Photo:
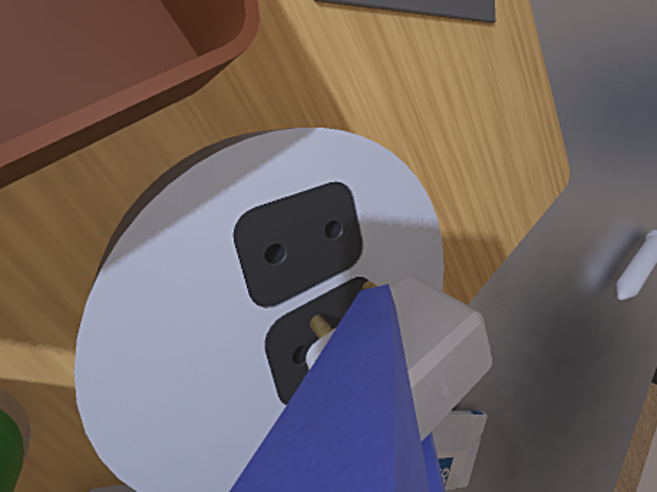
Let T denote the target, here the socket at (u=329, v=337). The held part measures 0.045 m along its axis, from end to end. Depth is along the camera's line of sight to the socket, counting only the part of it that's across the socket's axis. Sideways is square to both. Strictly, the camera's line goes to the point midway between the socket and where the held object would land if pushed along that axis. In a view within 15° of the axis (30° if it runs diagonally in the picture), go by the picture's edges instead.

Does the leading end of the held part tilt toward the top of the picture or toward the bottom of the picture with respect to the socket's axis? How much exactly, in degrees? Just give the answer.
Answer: 2° up

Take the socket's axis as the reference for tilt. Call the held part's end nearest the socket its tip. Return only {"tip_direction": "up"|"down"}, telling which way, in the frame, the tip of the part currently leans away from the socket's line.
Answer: {"tip_direction": "up"}

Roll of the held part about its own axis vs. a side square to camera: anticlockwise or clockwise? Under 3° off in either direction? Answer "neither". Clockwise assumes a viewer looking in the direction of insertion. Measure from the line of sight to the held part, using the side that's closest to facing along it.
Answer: Clockwise

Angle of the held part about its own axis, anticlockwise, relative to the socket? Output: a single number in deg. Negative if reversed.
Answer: 6

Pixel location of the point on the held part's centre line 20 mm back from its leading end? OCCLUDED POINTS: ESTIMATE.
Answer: [376, 334]

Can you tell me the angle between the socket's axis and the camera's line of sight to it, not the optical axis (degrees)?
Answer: 39

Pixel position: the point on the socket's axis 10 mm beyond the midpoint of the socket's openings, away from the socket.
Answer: [344, 353]

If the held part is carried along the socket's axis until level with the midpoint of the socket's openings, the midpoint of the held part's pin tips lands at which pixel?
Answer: [338, 300]
